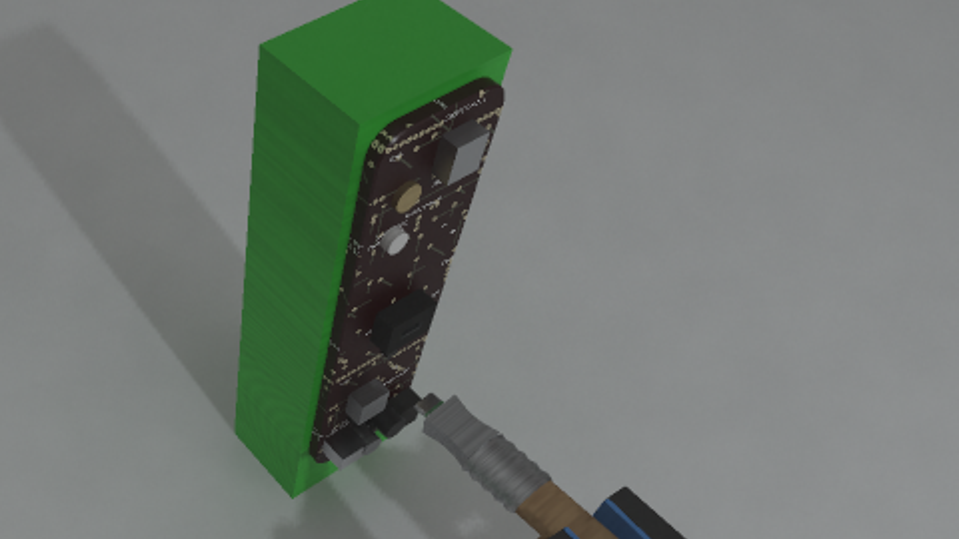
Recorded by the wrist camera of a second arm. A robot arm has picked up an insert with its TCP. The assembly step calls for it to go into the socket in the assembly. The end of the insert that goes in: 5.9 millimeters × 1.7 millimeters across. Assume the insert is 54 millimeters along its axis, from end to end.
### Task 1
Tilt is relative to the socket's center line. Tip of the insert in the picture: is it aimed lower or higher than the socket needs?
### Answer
lower
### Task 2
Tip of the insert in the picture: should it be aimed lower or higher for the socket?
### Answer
higher
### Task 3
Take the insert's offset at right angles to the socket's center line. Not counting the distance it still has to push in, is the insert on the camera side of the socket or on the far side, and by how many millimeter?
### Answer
On the camera side, 6.6 mm.
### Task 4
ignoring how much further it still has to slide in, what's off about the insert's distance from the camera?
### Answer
it's too close
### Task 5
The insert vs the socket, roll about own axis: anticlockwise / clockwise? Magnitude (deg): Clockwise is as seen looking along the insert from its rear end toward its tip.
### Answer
Unclear from this view: somewhere between 19 degrees clockwise and 18 degrees anticlockwise. I'd look again from closer, or from another side.
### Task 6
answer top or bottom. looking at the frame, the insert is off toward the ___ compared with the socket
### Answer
bottom
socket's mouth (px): [411, 329]
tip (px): [423, 399]
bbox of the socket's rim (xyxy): [401, 321, 421, 337]
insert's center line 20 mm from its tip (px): [485, 454]
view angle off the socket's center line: 67 degrees
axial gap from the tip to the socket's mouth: 17.6 mm
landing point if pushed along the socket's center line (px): [374, 353]
